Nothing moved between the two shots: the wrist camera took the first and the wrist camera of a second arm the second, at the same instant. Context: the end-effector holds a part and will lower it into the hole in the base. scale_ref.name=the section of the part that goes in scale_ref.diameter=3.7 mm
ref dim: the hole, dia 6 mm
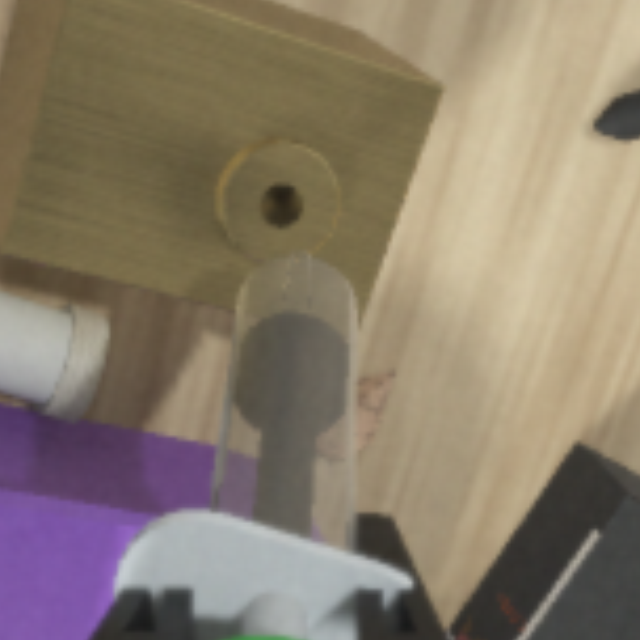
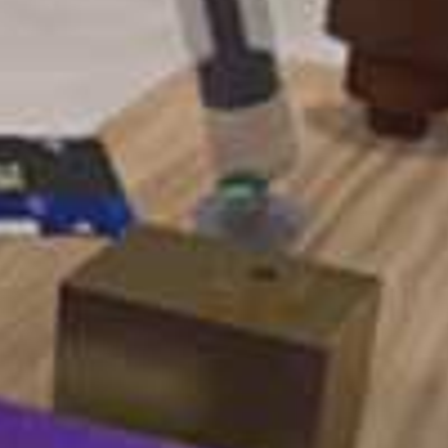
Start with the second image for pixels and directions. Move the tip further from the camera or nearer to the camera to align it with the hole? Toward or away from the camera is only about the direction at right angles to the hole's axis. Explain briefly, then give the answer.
The second image: tip at (271, 236), hole at (264, 274)
The first image: tip at (300, 259), hole at (281, 206)
Let g be the gap along the axis, d the offset away from the second image's camera, and s the offset to the right in the second image
s ≈ 0.4 mm
In the second image it looks 7.0 mm out along the axis: 0.93 g + 0.37 d = 7.0
In the first image it looks 6.7 mm out along the axis: 0.37 g - 0.68 d + 0.64 s = 6.7
Solving: g = 9.3 mm, d = -4.4 mm
=> further
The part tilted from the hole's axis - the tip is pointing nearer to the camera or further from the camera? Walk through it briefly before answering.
If it were straight, the part would be seen about 70° from end-on
It's seen about 63° from end-on
Its rear end leans 70 - 63 = 7° nearer to the camera, so its tip points further from the camera
=> further
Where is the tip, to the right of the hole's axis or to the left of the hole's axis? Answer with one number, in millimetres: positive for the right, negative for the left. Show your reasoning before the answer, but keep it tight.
Tip at (271, 236), hole at (264, 274)
Gap along the axis ≈ 9.3 mm
Pushed straight in, it lands at (265, 283)
Its miss has a component of 2.2 px to the right
Scale that way ≈ 5.46 px/mm
Offset = 2.2 / 5.46 = 0.4 mm
=> 0.4
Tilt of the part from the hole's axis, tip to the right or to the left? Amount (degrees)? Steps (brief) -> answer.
Tip at (271, 236)
30 mm back along its center line: (239, 83)
If it were straight, that would be at (289, 75)
The difference has a component of 49.2 px to the left
At about 5.83 px/mm, that's 49.2 / 5.83 = 8.4 mm
Its rear end leans asin(8.4 / 30) = 16° that way, so its tip points to the right
=> 16° right
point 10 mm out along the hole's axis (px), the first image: (300, 228)
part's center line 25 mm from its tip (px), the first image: (294, 351)
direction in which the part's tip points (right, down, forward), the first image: [0.01, -0.59, 0.81]
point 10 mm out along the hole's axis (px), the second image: (270, 223)
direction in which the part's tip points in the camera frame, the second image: [0.26, 0.77, 0.58]
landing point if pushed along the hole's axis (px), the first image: (282, 238)
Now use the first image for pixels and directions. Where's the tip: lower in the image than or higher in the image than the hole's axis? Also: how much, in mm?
4.4 mm lower
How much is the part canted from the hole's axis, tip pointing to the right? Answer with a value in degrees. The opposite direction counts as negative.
17
